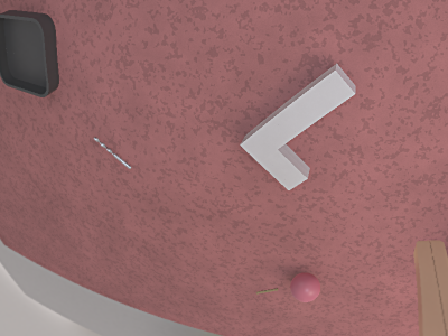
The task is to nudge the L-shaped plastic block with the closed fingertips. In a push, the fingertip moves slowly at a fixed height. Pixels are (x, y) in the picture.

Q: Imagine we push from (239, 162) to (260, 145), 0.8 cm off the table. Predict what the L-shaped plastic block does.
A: It slides along with almost no turn.
